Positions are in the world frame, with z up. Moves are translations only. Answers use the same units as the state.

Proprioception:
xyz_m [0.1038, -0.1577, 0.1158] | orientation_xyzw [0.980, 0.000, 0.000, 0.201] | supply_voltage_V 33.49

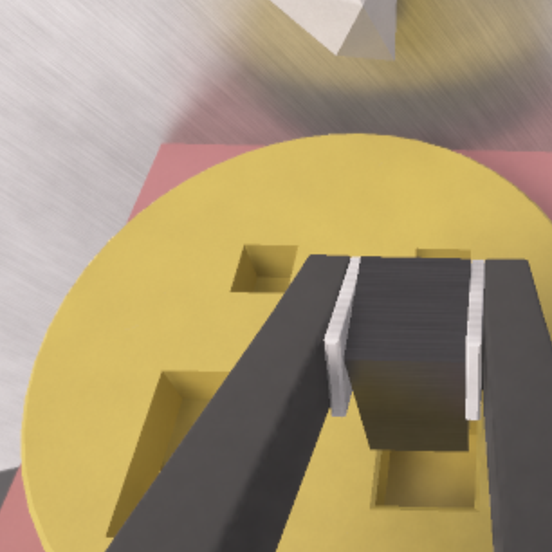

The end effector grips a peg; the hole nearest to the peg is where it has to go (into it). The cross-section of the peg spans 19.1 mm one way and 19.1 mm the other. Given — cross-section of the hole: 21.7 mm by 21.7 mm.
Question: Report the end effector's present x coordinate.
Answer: 0.1038
